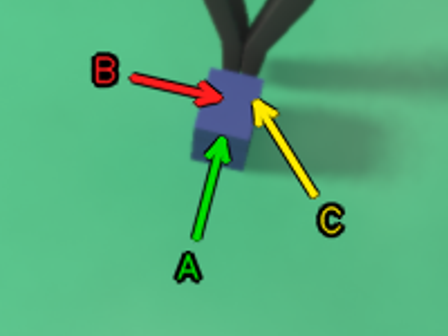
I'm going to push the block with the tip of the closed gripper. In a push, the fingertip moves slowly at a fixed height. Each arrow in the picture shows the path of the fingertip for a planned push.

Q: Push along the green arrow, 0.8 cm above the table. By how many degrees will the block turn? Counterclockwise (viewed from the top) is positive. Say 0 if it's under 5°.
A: 0
